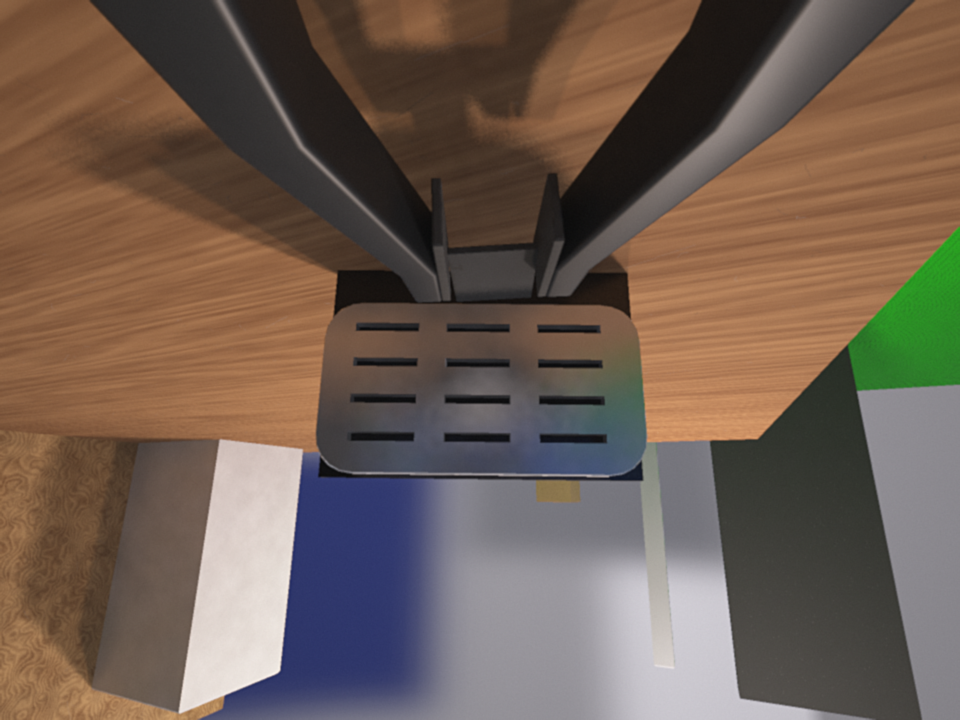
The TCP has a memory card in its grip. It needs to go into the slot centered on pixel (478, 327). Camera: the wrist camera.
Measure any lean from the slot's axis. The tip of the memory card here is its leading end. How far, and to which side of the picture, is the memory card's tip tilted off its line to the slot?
2° to the right
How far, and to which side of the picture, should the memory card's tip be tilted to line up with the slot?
2° to the left
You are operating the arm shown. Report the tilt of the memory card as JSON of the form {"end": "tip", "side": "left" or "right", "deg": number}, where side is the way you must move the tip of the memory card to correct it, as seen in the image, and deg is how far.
{"end": "tip", "side": "left", "deg": 2}
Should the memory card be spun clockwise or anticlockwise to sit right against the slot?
clockwise
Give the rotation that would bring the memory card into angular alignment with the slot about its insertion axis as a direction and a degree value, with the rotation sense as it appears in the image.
clockwise 3 deg
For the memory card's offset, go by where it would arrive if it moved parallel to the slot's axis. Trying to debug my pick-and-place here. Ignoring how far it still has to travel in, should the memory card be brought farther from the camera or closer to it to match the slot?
Farther
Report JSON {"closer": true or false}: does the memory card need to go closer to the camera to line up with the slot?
{"closer": false}
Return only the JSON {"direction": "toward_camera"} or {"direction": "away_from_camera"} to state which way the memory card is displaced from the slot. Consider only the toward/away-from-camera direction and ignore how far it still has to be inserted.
{"direction": "toward_camera"}
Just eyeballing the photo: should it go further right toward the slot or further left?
It should go further left.
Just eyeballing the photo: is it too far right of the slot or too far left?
It's too far right.
